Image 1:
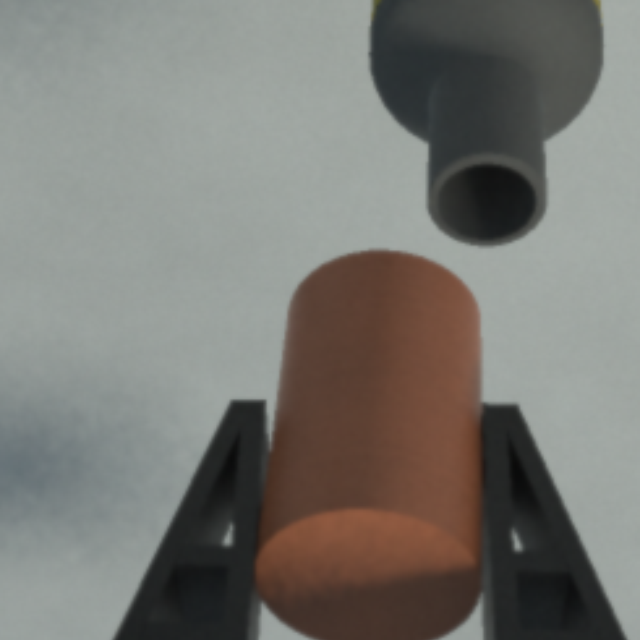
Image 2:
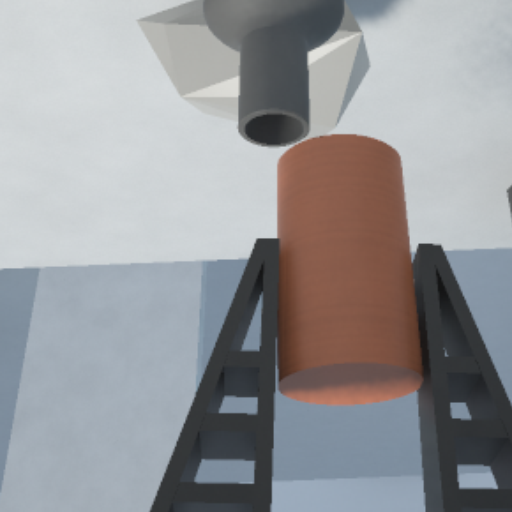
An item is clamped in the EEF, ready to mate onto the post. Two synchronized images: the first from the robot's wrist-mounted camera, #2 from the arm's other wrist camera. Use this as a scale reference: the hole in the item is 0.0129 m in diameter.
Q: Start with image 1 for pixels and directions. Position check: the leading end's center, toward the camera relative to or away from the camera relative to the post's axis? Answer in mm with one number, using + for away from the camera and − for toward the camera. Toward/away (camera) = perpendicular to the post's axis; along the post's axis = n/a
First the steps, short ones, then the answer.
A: Image 1: leading end at (384, 321), post at (486, 202)
Image 2: leading end at (339, 164), post at (274, 129)
Let g be the gap along the axis, d the offset away from image 1's camera, and s the offset to the right in image 1
s ≈ -9.0 mm
In image 1 it looks 10.5 mm out along the axis: 0.63 g + 0.77 d + 0.04 s = 10.5
In image 2 it looks 4.9 mm out along the axis: 0.86 g - 0.52 d - 0.01 s = 4.9
Solving: g = 9.4 mm, d = 6.4 mm
Final answer: 6.4
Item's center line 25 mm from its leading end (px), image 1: (370, 538)
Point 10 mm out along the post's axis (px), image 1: (487, 275)
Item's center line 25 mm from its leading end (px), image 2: (348, 346)
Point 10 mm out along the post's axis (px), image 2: (274, 189)
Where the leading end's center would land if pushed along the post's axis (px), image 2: (336, 107)
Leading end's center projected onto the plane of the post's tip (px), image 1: (388, 252)

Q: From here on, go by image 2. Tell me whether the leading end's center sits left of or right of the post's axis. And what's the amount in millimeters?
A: Right, 9.3 mm

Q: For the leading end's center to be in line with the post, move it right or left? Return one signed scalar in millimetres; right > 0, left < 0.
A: -9.3
